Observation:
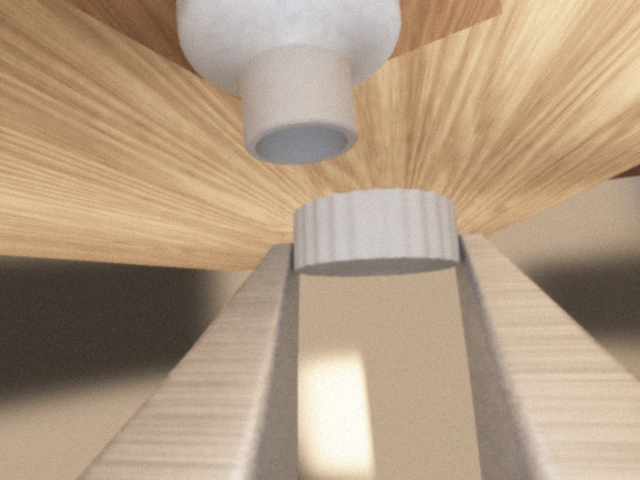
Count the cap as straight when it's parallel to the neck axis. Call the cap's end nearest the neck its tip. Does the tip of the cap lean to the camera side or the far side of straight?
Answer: It leans to the far side, by 4°.
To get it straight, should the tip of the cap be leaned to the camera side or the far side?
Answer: Lean it 4° to the camera side.
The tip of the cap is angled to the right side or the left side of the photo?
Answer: It is angled to the right side.
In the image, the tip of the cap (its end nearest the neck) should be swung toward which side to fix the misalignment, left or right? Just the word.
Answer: left
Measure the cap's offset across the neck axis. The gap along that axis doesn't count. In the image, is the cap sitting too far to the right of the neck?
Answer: Yes
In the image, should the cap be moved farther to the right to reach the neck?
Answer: No
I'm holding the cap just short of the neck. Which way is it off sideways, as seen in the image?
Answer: Right.
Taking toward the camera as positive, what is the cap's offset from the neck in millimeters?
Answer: 6.9 mm
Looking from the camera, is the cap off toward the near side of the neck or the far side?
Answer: Near side
